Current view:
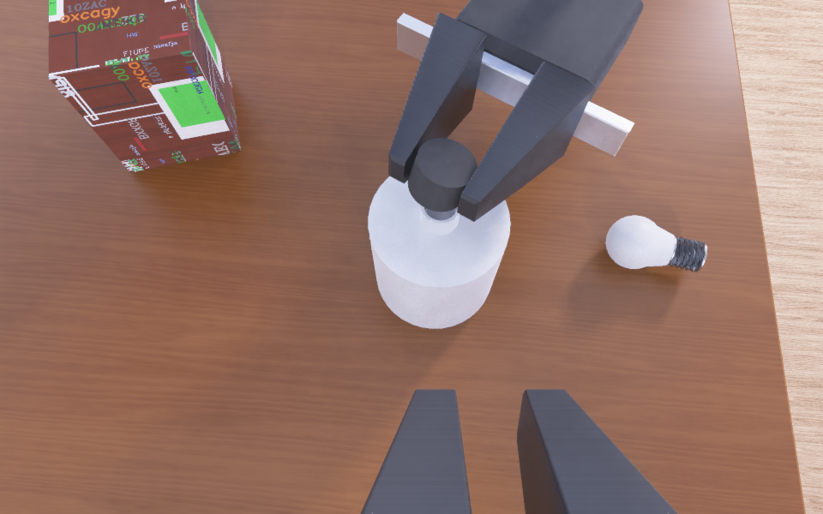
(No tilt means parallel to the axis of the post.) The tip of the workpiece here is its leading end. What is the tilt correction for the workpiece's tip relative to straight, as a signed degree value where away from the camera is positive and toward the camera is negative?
+9°
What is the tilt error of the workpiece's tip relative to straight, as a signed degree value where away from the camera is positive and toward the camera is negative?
-9°
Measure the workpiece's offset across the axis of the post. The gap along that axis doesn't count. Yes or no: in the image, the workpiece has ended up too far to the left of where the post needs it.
Yes
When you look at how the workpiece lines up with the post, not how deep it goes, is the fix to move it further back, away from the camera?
Yes
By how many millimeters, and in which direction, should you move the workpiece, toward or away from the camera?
5.4 mm away from the camera
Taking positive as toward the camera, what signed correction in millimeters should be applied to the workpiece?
-5.4 mm
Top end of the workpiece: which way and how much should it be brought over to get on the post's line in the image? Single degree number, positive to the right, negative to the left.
-12°
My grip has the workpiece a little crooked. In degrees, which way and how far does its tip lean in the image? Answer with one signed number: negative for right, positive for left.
12°
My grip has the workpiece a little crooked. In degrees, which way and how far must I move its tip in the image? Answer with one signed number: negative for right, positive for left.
-12°
